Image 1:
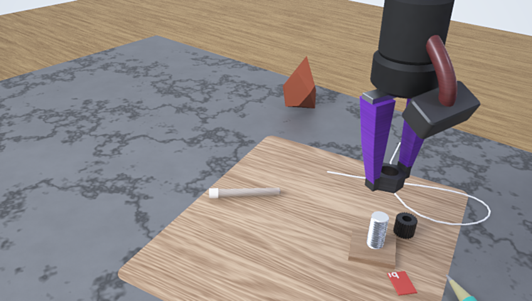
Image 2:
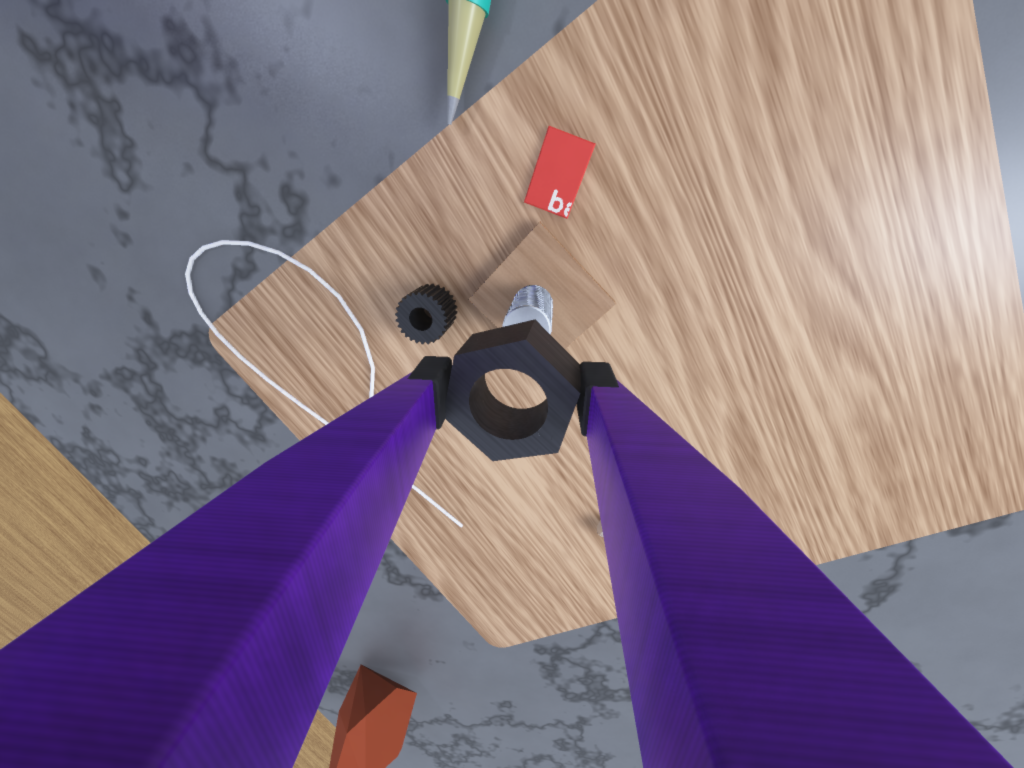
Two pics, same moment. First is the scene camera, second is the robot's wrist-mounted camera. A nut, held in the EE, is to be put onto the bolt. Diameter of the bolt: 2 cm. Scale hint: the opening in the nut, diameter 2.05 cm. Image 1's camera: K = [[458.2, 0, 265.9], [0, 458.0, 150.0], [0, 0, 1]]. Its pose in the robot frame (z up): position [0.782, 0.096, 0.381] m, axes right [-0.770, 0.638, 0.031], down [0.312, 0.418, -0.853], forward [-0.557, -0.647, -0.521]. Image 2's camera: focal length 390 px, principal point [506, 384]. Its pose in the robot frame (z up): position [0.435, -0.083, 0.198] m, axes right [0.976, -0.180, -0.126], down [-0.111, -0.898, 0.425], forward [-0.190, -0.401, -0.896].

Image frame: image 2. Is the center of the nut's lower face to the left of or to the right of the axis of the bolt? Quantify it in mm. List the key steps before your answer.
Leading end at [518, 377], bolt at [526, 329]
Gap along the axis ≈ 45.3 mm
Pushed straight on, it lands at [530, 331]
Its miss has a component of 4.1 px right
Scale that way ≈ 2.52 px/mm
Offset = 4.1 / 2.52 = 1.6 mm
Final answer: 1.6 mm right
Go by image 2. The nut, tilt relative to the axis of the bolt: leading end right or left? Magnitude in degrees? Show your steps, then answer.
Leading end at [518, 377]
10 mm back along its center line: [512, 393]
If it were straight, that would be at [515, 393]
The difference has a component of 2.4 px left
At about 3.71 px/mm, that's 2.4 / 3.71 = 0.6 mm
Its tail end leans asin(0.6 / 10) = 3° that way, so its leading end points right
Final answer: 3° right
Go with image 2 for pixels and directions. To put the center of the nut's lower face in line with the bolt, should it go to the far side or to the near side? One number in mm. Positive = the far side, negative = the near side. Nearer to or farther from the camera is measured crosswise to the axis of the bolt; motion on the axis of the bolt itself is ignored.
-0.2
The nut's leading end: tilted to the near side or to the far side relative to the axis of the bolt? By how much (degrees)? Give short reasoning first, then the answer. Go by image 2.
If it were straight, the nut would be seen about 25° from end-on
It's seen about 27° from end-on
Its tail end leans 27 - 25 = 2° to the far side, so its leading end points to the near side
Final answer: 2° to the near side
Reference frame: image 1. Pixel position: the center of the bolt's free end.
[380, 216]
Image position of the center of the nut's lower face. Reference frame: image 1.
[385, 184]
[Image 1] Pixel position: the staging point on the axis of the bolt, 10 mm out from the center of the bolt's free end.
[381, 209]
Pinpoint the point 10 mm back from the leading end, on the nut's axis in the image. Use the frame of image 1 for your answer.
[387, 176]
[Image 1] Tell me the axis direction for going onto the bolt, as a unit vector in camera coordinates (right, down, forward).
[-0.03, 0.85, 0.52]
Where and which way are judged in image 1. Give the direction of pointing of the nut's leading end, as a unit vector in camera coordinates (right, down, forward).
[-0.08, 0.87, 0.48]
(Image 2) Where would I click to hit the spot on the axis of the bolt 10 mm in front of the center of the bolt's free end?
[524, 337]
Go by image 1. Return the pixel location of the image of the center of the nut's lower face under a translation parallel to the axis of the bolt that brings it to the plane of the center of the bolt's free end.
[379, 216]
